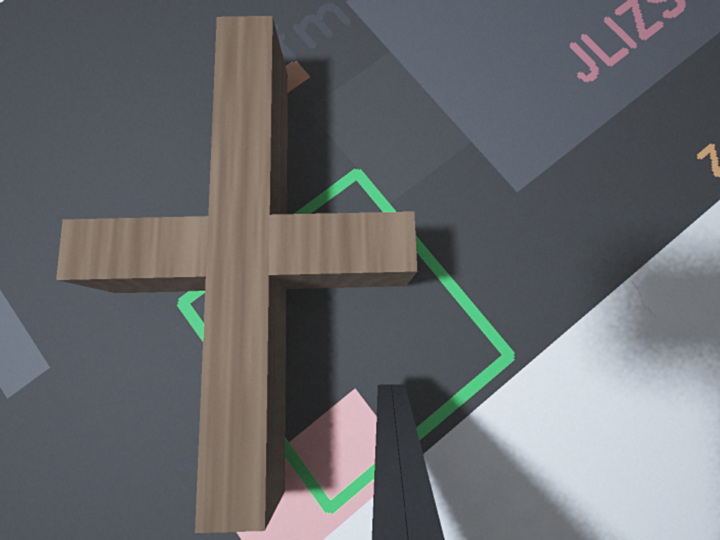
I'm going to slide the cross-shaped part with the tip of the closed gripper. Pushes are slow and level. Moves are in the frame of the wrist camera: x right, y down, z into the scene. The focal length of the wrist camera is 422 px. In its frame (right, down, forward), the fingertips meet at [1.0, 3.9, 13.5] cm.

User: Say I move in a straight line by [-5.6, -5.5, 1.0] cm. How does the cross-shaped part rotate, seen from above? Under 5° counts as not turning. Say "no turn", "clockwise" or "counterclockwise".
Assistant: no turn

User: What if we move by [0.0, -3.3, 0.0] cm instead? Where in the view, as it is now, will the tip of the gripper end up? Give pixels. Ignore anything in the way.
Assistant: [389, 288]

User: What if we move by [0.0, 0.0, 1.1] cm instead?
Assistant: [388, 383]
